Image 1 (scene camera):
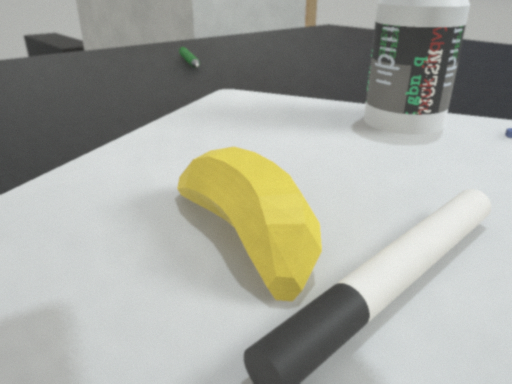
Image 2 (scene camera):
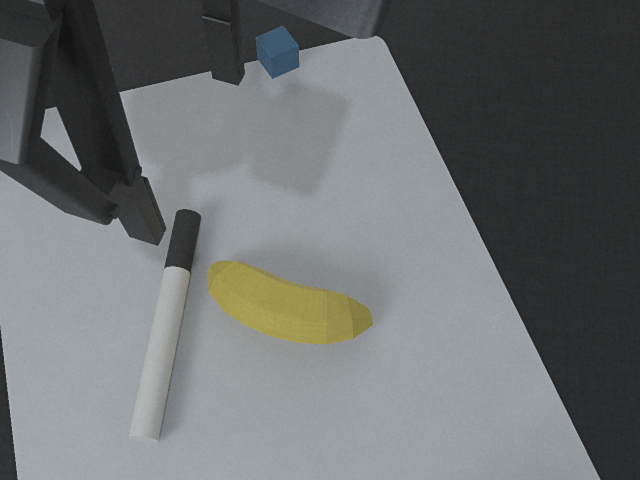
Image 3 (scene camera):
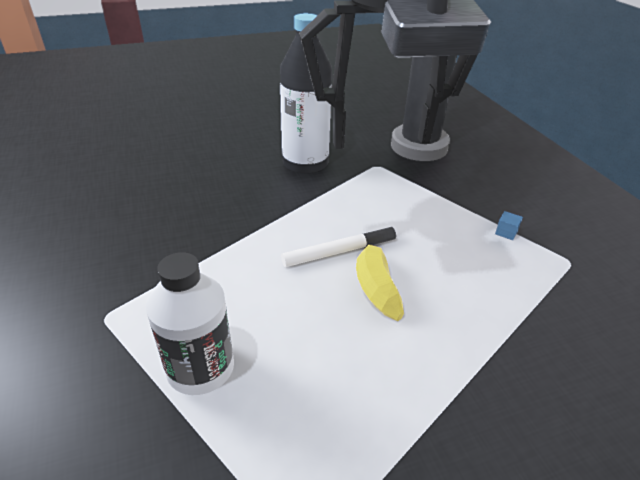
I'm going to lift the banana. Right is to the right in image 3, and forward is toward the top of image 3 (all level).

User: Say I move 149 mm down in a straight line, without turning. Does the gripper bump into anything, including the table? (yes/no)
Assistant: no
